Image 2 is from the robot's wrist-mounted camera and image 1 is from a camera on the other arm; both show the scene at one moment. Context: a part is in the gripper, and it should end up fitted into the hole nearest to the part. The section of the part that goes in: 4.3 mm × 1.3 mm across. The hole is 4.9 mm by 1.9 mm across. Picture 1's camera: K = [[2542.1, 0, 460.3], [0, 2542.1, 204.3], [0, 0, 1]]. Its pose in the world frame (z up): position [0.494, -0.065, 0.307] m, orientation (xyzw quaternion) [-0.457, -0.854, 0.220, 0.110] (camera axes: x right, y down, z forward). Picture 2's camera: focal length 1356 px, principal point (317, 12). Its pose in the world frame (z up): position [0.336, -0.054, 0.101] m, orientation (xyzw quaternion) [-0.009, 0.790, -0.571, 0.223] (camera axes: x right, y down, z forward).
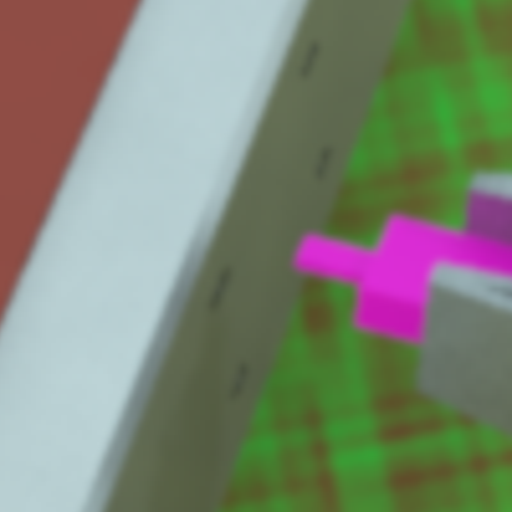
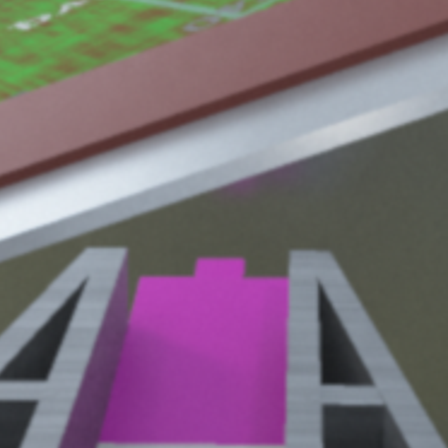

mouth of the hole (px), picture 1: (220, 288)
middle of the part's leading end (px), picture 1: (301, 251)
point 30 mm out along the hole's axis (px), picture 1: (467, 356)
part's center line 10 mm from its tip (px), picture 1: (385, 273)
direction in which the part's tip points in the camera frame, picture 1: [-0.96, -0.25, 0.15]
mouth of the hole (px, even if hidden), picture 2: (220, 301)
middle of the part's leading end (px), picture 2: (221, 264)
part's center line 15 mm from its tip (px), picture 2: (210, 345)
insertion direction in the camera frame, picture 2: [0.00, -0.26, 0.96]
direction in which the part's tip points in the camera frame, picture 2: [-0.01, -0.26, 0.96]
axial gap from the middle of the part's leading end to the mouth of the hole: 9 mm
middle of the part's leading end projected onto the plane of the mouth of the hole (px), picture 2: (227, 223)
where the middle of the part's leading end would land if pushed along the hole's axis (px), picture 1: (224, 230)
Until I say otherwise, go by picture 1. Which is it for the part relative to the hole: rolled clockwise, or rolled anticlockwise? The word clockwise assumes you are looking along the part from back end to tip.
clockwise
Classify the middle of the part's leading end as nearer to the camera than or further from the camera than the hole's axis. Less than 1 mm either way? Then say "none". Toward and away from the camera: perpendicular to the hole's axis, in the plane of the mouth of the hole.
nearer
